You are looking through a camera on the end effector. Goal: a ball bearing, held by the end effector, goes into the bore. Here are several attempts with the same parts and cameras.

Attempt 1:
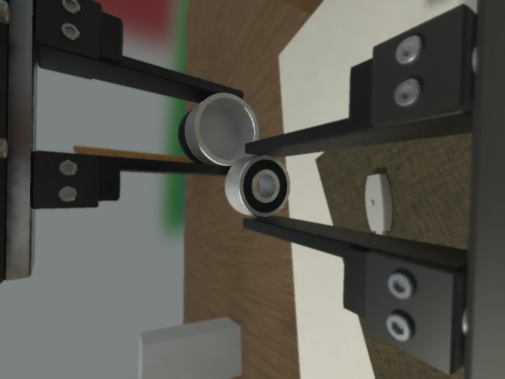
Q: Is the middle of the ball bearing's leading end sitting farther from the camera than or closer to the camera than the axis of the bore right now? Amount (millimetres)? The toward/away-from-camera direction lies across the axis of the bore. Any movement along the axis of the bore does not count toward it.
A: 6.6 mm farther

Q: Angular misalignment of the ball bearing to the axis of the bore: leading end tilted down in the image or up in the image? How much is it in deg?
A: 0°
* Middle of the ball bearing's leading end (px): (251, 185)
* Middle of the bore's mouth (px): (229, 129)
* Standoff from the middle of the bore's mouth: 0.2 mm

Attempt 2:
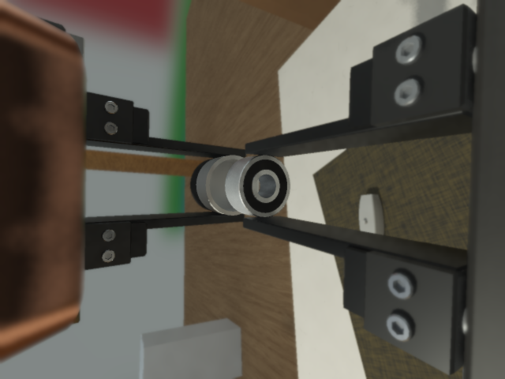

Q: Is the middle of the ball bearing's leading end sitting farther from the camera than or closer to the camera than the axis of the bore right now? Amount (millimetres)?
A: 0.0 mm

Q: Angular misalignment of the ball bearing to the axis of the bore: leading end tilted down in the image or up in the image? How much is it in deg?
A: 0°
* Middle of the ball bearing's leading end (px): (251, 185)
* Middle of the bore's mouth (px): (234, 185)
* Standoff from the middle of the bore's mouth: 17.0 mm

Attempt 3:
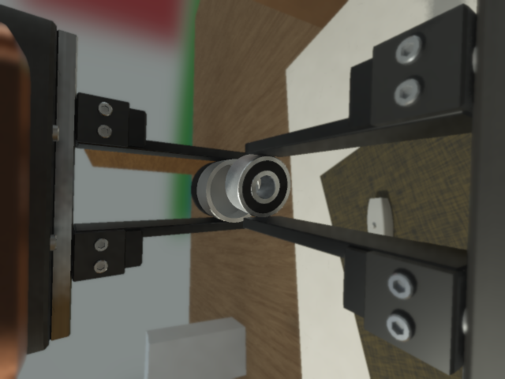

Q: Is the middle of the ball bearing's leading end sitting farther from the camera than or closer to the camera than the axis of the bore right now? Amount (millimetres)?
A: 2.6 mm farther

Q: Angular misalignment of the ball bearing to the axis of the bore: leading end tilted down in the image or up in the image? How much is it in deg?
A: 7° up
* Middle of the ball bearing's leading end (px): (251, 183)
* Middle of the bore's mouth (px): (236, 190)
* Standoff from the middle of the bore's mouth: 10.2 mm
